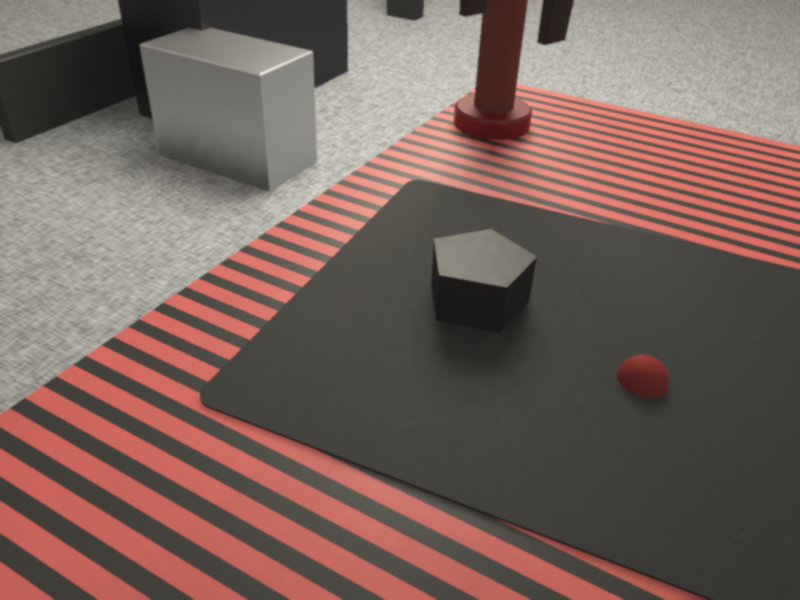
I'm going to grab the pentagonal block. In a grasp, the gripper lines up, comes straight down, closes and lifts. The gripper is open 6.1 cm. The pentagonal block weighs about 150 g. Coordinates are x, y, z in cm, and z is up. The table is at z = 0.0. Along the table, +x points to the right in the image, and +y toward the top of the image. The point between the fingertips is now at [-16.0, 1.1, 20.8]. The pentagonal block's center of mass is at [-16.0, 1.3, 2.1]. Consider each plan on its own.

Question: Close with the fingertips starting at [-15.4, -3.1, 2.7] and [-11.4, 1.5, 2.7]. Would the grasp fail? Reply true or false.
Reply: false

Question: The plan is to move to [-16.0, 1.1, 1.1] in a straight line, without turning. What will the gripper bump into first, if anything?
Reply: The pentagonal block

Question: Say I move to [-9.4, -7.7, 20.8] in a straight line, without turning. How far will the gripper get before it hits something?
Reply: All the way
